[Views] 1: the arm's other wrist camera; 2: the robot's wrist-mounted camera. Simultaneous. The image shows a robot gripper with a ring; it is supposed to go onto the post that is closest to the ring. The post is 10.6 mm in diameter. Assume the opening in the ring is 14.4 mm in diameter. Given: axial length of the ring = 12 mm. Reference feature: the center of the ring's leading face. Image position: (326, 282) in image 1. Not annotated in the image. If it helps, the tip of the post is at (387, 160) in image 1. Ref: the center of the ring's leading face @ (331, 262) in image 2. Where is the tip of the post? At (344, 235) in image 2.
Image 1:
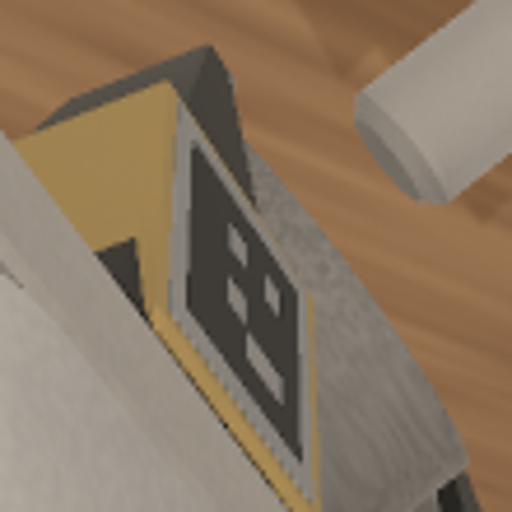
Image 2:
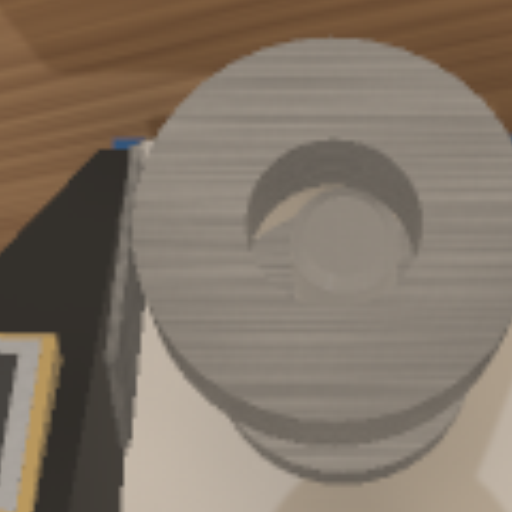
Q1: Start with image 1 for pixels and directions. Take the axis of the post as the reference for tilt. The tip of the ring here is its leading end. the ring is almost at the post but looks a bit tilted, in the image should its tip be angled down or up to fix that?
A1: its tip should be angled up.
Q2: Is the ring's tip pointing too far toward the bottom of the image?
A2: Yes
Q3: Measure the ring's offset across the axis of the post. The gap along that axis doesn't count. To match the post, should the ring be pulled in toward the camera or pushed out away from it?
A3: Pushed out
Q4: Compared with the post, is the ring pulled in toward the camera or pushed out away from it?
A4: Pulled in
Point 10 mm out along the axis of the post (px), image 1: (282, 242)
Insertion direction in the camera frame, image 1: [0.78, -0.61, 0.12]
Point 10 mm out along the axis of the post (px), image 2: (345, 203)
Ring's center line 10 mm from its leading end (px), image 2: (333, 228)
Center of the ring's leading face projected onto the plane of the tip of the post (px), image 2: (332, 290)
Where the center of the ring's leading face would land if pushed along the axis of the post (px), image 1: (429, 201)
